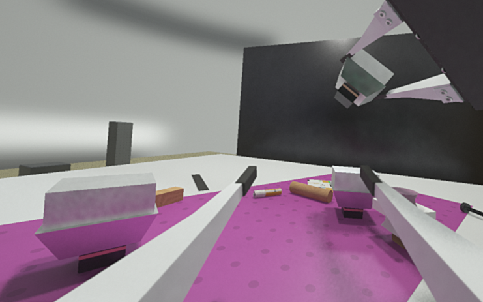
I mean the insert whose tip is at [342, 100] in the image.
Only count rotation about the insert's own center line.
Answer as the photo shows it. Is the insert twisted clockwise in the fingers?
No
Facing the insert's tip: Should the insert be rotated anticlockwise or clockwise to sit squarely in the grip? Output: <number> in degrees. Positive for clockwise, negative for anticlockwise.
18
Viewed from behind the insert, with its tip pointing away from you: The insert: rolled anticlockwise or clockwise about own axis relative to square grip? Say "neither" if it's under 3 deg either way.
Clockwise
